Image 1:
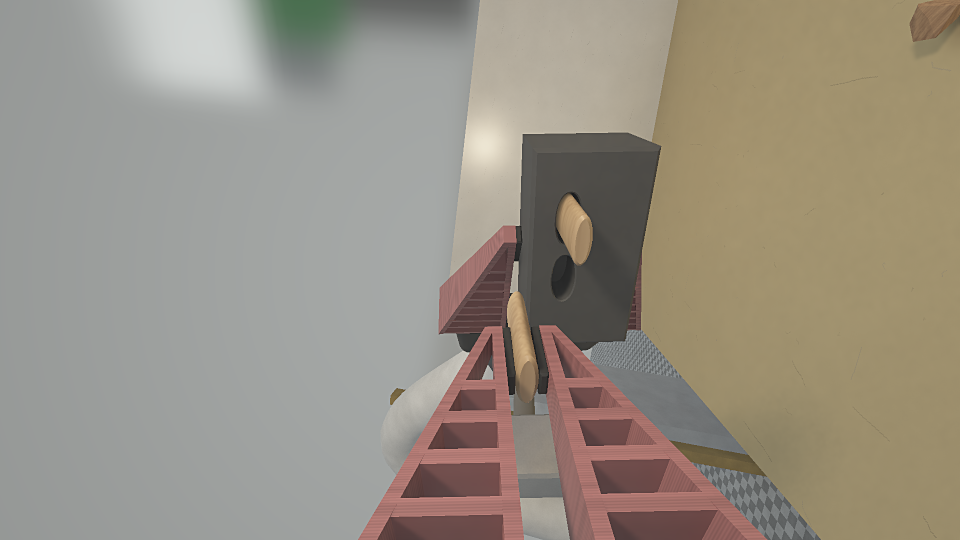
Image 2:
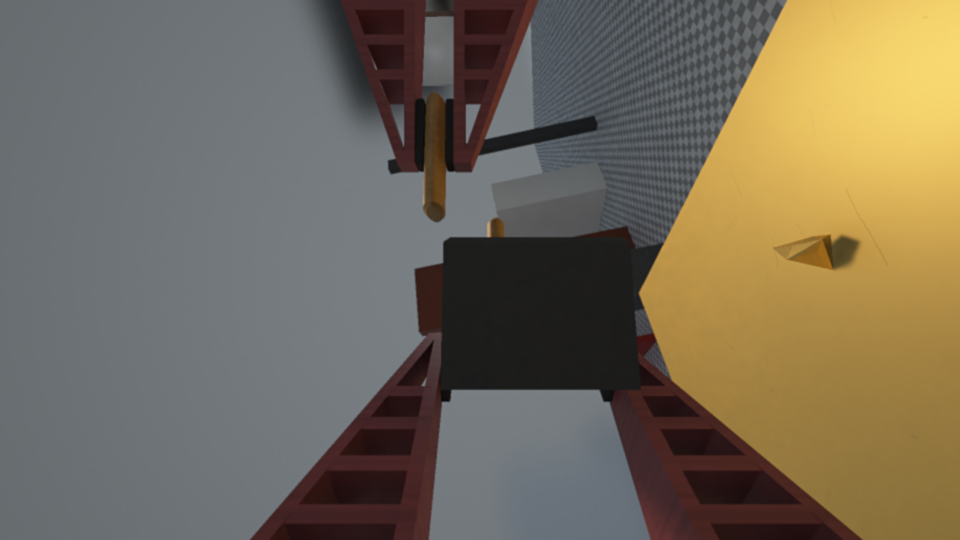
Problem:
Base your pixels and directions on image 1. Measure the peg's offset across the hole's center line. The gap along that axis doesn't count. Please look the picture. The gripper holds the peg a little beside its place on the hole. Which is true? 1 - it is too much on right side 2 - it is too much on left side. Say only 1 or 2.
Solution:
2
